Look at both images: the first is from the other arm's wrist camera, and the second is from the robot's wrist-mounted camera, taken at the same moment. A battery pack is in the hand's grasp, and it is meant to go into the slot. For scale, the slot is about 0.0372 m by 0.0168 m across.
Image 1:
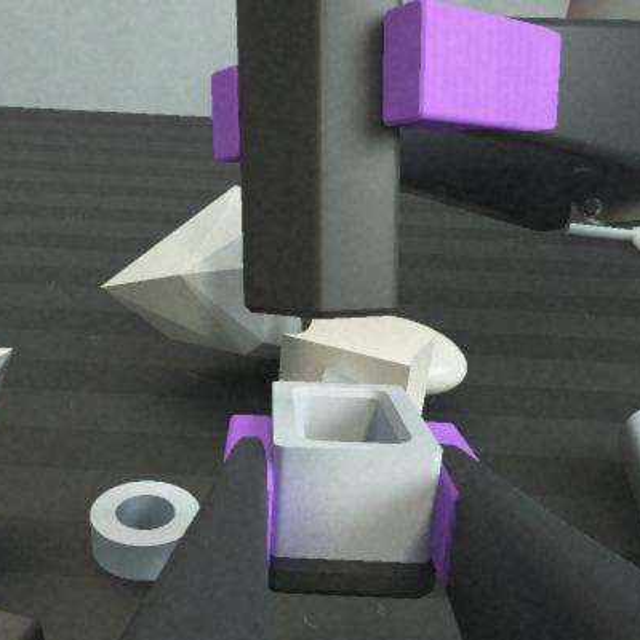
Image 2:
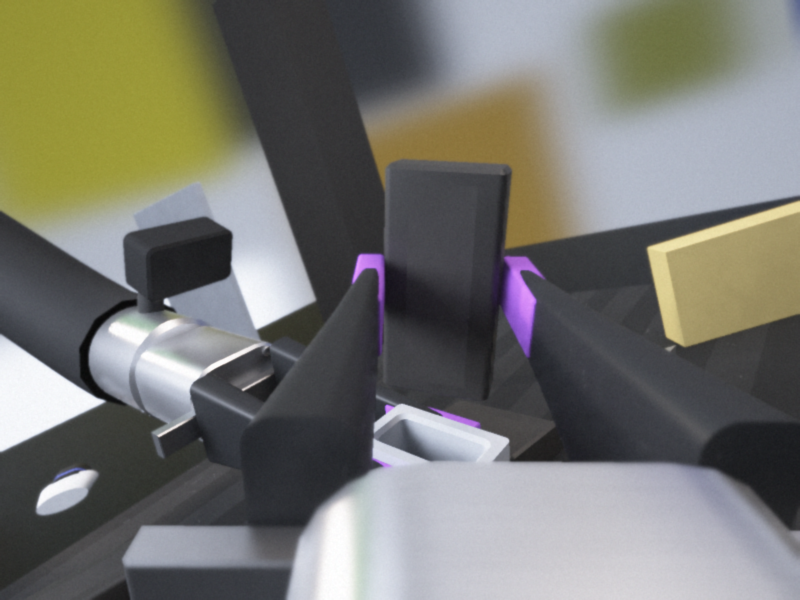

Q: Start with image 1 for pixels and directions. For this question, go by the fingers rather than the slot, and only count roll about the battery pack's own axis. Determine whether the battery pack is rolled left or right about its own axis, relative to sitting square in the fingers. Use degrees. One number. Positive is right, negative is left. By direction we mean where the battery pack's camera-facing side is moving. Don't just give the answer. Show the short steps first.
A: Across its tip, its midline runs from (281, 315) to (346, 312)
Square in the fingers, that would run from (286, 315) to (340, 312)
So it's rolled about 17° left
So: -17
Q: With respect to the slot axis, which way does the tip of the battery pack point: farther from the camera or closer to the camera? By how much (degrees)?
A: 5 degrees closer
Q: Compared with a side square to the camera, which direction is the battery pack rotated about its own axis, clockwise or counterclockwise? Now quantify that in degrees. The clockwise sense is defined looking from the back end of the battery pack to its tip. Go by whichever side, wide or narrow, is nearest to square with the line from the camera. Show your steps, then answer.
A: Across its tip, its midline runs from (281, 315) to (346, 312)
Square to the camera, that would run from (278, 314) to (350, 313)
So it's rolled about 24° counterclockwise
So: 24 degrees counterclockwise
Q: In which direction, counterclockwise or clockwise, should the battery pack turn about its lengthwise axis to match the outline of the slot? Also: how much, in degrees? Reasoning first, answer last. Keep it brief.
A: Across its tip, its midline runs from (281, 315) to (346, 312)
Matched to the slot, that would run from (278, 314) to (350, 313)
So it's rolled about 21° counterclockwise
So: 21 degrees clockwise
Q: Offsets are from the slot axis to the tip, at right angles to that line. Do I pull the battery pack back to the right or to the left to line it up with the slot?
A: right
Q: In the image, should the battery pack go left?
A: No
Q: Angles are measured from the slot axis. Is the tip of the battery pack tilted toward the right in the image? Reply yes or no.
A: yes
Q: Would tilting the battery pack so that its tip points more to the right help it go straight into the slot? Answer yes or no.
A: no
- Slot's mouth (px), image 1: (346, 411)
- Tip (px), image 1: (314, 314)
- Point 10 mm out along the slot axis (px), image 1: (350, 360)
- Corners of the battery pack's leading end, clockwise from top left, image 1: (249, 312), (310, 309), (390, 316), (319, 319)
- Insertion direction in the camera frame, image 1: [-0.03, 0.94, 0.34]
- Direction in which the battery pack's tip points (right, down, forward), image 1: [0.03, 0.97, 0.24]
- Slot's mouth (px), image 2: (430, 439)
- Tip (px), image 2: (438, 384)
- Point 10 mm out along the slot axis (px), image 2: (427, 415)
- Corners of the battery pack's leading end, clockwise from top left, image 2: (397, 368), (488, 383), (483, 402), (386, 385)
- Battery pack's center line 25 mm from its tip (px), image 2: (441, 318)
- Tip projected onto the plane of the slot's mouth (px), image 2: (441, 429)
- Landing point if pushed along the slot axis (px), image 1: (308, 410)
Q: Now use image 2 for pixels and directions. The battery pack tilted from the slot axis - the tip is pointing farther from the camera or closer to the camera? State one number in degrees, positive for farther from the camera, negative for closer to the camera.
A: 1
